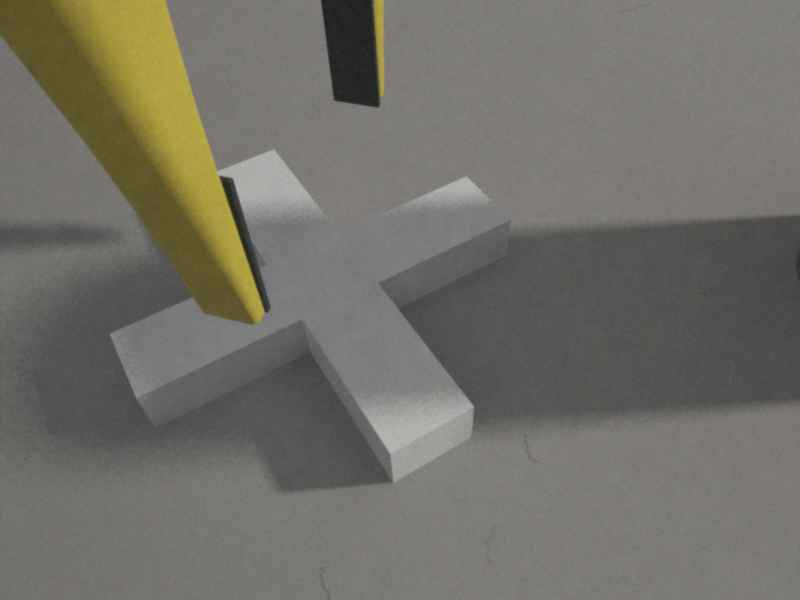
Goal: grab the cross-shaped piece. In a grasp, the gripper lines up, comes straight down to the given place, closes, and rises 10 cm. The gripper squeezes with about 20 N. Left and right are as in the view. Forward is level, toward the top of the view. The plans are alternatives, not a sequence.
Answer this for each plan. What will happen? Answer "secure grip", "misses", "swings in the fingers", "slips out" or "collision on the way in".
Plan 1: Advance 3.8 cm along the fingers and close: secure grip
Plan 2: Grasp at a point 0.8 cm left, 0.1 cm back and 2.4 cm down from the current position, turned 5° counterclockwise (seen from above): misses
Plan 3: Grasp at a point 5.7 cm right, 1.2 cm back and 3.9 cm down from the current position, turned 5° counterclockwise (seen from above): misses
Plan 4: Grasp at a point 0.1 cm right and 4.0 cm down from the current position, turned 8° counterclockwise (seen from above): secure grip
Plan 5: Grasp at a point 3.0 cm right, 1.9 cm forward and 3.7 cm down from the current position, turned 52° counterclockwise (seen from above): secure grip
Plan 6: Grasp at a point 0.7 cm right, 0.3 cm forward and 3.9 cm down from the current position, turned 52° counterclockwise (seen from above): collision on the way in
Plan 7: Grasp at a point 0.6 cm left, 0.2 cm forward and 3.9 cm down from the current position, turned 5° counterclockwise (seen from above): secure grip
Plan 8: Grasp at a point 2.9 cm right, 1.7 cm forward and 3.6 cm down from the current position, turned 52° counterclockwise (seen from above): secure grip
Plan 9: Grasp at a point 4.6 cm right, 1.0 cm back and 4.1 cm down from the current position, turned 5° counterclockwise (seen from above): collision on the way in
